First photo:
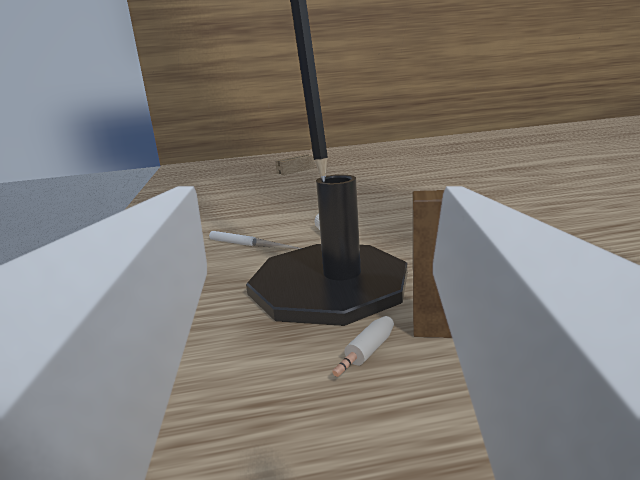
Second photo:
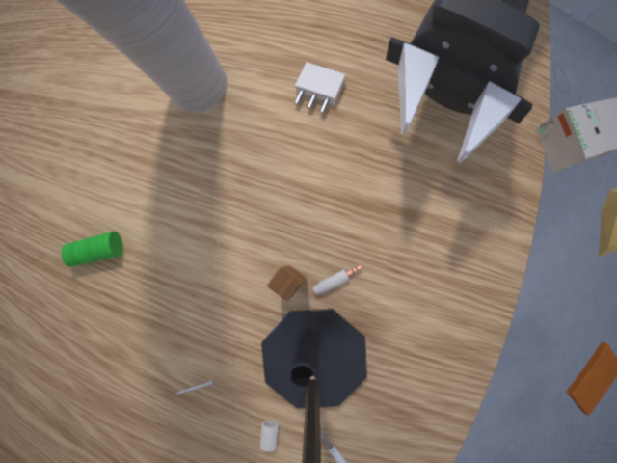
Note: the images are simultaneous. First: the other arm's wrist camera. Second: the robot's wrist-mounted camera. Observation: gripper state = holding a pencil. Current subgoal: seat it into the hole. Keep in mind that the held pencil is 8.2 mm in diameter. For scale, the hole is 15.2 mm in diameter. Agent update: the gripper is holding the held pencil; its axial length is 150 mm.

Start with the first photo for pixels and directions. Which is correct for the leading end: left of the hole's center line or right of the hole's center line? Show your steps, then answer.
Leading end at (323, 181), hole at (336, 179)
Gap along the axis ≈ 0.2 mm
Pushed straight in, it lands at (323, 181)
Its miss has a component of 12.3 px left
Scale that way ≈ 1.94 px/mm
Offset = 12.3 / 1.94 = 6.3 mm
So: Left
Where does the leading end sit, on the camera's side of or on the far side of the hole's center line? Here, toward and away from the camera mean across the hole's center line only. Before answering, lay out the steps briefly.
The first photo: leading end at (323, 181), hole at (336, 179)
The second photo: leading end at (313, 376), hole at (302, 376)
Let g be the gap along the axis, d the offset away from the first photo's camera, and s the offset to the right in the first photo
s ≈ -6.4 mm
In the first photo it looks -0.7 mm out along the axis: 0.97 g + 0.23 d = -0.7
In the second photo it looks -1.7 mm out along the axis: 0.34 g + 0.91 d - 0.25 s = -1.7
Solving: g = 0.2 mm, d = -3.7 mm
So: Camera's side
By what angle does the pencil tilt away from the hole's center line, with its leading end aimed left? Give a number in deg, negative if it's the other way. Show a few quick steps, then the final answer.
Leading end at (323, 181)
50 mm back along its center line: (309, 79)
If it were straight, that would be at (316, 78)
The difference has a component of 7.0 px left
At about 2.09 px/mm, that's 7.0 / 2.09 = 3.3 mm
Its back end leans asin(3.3 / 50) = 4° that way, so its leading end points right
So: -4
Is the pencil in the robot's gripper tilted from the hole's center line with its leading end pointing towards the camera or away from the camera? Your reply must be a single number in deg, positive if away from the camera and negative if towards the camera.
-3
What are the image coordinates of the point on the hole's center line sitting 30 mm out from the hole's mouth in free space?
(332, 120)
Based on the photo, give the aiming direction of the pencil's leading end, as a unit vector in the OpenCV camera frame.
[0.14, 0.94, 0.30]
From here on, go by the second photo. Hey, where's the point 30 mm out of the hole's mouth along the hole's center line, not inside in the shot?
(298, 393)
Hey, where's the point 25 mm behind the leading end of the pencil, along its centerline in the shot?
(312, 392)
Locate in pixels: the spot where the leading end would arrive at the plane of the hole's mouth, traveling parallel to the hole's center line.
(313, 376)
